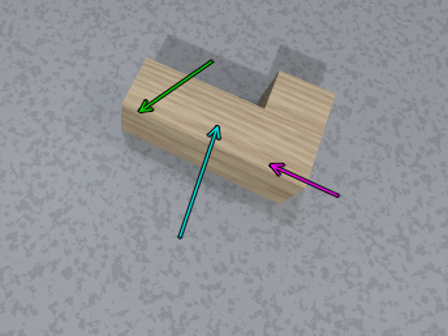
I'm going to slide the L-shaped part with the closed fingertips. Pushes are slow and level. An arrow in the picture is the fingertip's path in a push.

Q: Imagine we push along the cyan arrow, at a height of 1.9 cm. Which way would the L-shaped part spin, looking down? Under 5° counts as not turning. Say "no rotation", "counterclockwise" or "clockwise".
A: clockwise
